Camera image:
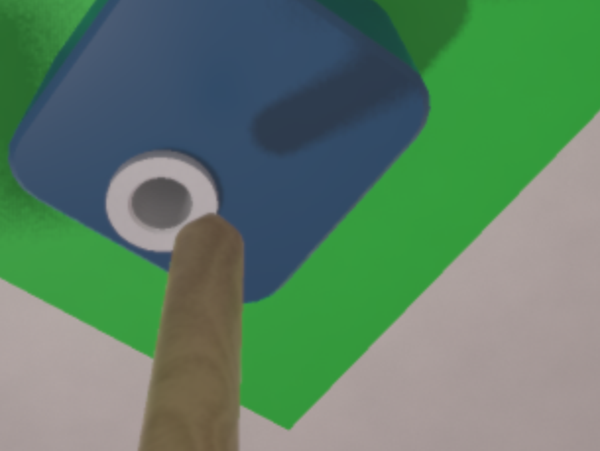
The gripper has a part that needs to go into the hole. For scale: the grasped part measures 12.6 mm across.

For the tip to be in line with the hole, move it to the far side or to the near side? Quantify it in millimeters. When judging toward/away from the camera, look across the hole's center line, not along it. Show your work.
Tip at (211, 223), hole at (161, 205)
Gap along the axis ≈ 19.4 mm
Pushed straight in, it lands at (214, 165)
Its miss has a component of 44.2 px to the near side
Scale that way ≈ 3.99 px/mm
Offset = 44.2 / 3.99 = 11.1 mm
Answer: Far side, 11.1 mm

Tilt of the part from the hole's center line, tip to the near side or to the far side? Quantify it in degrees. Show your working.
Tip at (211, 223)
30 mm back along its center line: (199, 342)
If it were straight, that would be at (205, 349)
The difference has a component of 6.6 px to the near side
At about 5.27 px/mm, that's 6.6 / 5.27 = 1.3 mm
Its rear end leans asin(1.3 / 30) = 2° that way, so its tip points to the far side
Answer: Far side, 2°
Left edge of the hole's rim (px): (131, 203)
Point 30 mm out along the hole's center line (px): (146, 308)
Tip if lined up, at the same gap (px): (152, 267)
